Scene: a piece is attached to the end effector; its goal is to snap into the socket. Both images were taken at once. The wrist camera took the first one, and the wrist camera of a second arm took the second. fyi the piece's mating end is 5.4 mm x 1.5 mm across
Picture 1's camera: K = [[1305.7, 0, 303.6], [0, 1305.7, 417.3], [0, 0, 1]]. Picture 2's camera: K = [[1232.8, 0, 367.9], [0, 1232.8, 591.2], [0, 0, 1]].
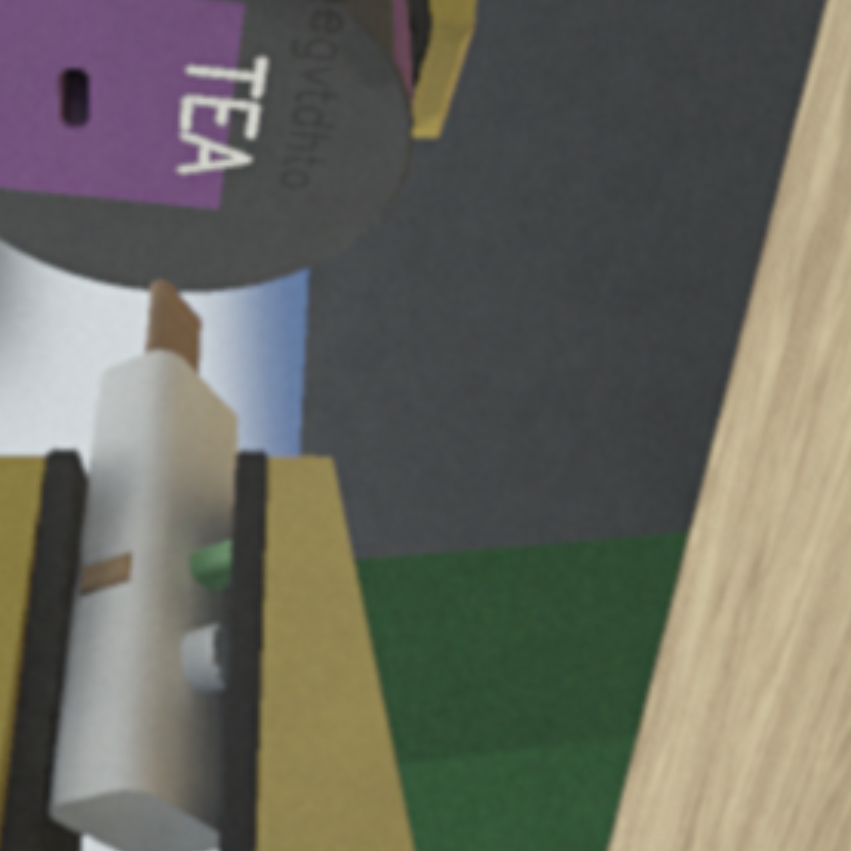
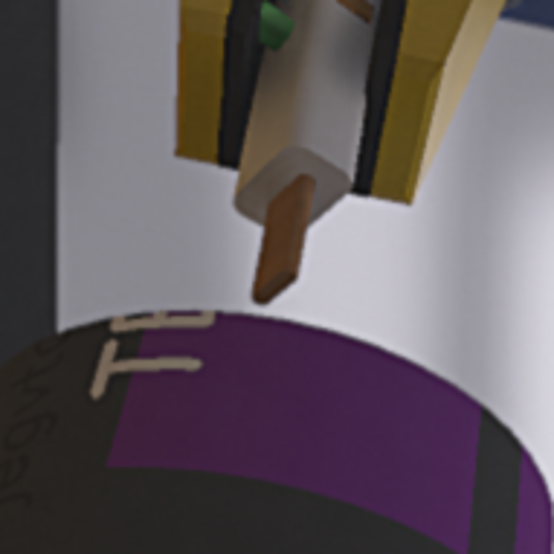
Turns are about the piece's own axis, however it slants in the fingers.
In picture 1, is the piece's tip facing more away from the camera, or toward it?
Away
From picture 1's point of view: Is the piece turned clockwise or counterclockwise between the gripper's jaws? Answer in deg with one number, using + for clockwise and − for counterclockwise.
-28.9
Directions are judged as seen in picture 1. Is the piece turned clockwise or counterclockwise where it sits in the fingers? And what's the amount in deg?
28.9 deg counterclockwise
